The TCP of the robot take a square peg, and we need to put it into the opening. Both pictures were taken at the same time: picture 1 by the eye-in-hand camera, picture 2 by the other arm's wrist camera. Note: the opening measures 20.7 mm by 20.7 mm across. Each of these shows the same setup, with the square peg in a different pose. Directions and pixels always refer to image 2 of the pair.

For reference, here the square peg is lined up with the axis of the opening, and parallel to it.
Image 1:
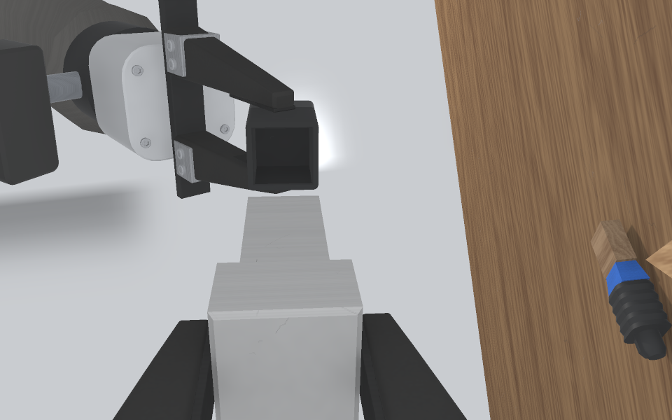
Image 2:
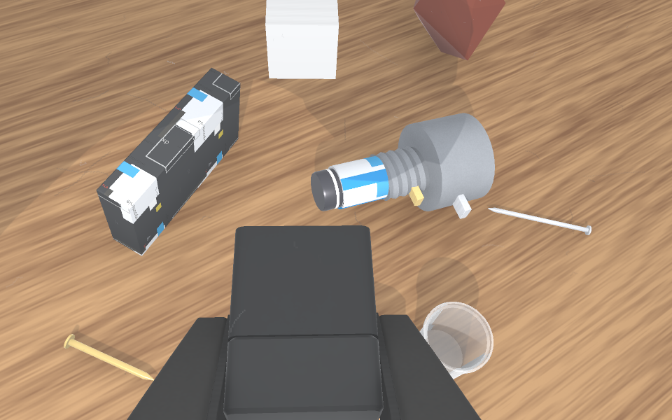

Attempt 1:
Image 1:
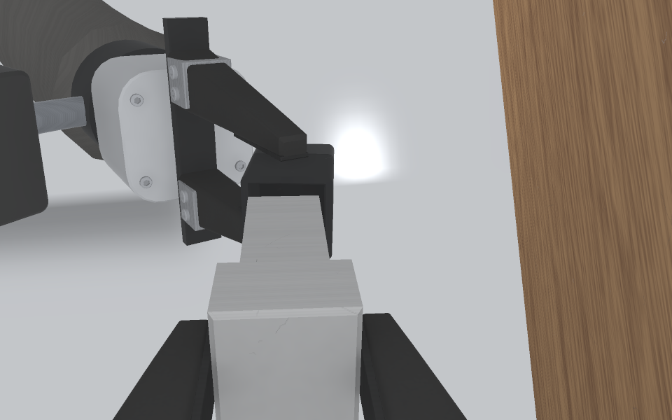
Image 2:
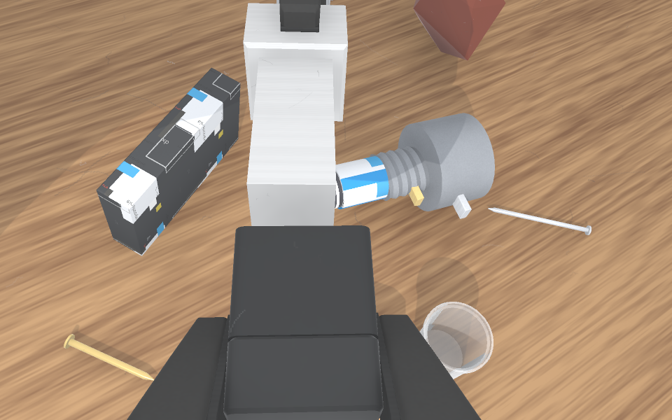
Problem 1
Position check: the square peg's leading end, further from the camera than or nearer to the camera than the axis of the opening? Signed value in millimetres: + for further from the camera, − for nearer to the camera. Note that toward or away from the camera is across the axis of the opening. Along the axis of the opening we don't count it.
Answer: +0.2
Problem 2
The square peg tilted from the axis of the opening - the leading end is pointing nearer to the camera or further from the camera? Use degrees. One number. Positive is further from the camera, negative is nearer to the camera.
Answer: -5
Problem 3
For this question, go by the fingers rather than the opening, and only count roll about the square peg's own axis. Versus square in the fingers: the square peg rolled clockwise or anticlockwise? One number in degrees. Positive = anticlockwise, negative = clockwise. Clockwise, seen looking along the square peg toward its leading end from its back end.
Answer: 0
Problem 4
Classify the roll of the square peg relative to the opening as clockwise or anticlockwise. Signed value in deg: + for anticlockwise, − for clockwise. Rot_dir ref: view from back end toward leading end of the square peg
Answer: 0

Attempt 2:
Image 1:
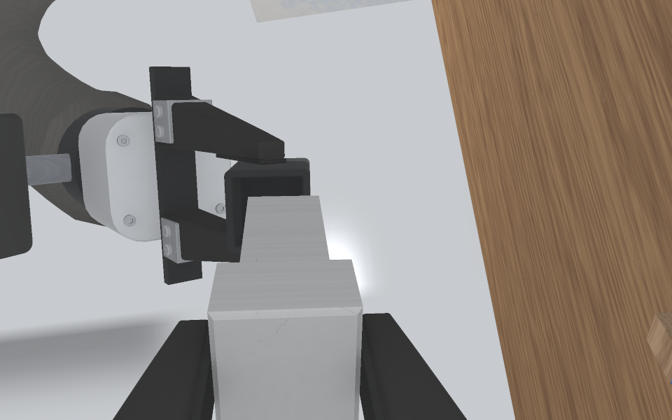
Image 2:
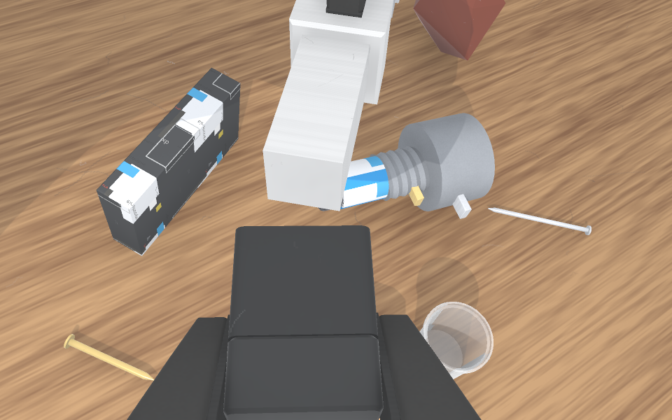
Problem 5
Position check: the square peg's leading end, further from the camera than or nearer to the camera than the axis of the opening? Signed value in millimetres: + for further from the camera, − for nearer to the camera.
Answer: +5.7
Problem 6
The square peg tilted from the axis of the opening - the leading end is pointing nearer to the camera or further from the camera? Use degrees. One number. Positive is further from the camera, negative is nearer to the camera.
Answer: -2
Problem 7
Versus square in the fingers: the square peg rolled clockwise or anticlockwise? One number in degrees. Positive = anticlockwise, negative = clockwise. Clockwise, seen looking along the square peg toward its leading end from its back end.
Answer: 0
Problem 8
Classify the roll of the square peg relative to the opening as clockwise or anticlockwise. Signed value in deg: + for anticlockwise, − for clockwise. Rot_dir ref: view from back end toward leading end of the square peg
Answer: -1

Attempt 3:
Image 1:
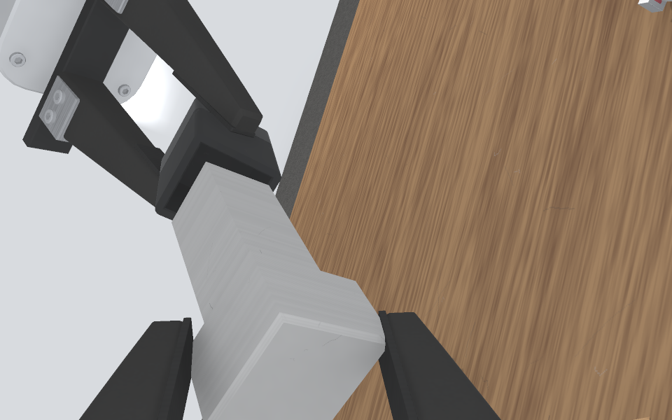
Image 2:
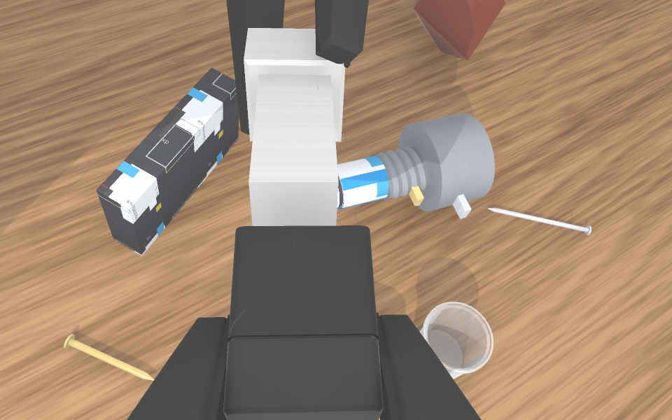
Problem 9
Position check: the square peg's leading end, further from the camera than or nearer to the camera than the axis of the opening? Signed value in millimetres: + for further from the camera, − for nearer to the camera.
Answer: -0.7
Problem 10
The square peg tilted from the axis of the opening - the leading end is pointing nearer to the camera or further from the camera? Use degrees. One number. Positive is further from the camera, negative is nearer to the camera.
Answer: -13
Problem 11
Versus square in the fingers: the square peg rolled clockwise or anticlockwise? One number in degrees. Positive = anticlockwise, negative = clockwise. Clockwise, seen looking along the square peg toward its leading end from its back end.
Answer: -33
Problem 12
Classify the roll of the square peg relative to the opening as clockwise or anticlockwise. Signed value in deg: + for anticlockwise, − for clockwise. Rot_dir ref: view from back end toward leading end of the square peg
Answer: 0

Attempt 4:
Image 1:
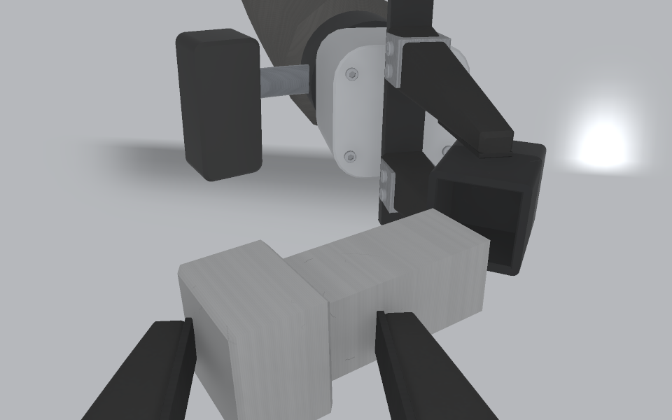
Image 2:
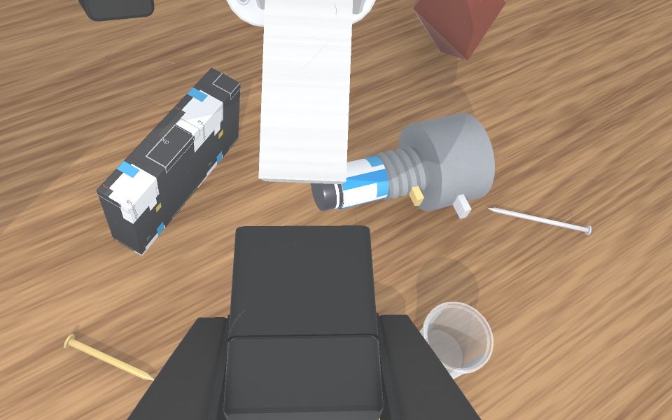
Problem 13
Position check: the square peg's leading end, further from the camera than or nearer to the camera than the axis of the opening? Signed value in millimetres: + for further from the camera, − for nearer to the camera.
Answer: 0.0
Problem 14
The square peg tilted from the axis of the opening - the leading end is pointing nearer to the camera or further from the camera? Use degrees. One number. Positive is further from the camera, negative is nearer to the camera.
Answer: +34
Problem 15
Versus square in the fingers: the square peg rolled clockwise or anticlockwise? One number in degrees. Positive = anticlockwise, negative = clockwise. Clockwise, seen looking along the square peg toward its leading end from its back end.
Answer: +5
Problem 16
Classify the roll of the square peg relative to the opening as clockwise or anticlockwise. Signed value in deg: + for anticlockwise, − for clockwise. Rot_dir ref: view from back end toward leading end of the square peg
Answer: 0

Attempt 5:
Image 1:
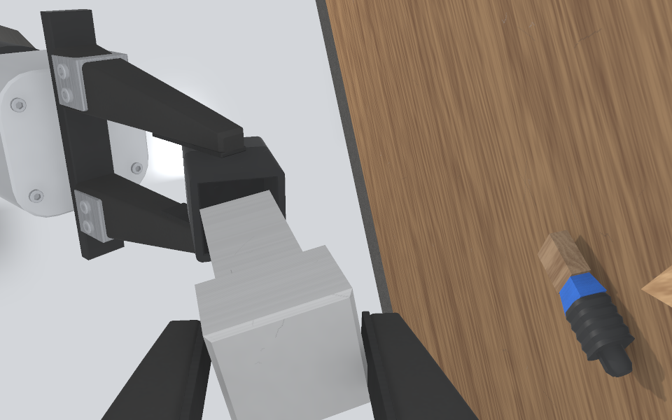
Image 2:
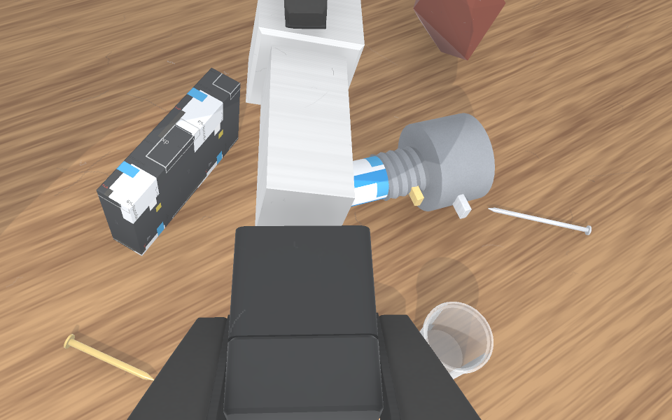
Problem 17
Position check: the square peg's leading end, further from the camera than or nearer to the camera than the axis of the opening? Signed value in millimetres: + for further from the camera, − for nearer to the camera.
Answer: -0.6
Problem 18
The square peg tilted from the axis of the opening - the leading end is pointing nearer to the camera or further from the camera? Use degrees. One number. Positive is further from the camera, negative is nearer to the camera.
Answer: 0
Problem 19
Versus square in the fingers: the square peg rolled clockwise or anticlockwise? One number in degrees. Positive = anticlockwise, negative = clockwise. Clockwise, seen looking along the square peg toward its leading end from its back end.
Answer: +11
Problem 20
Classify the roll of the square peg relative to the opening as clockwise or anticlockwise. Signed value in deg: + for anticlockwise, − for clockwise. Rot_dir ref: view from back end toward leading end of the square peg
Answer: +11
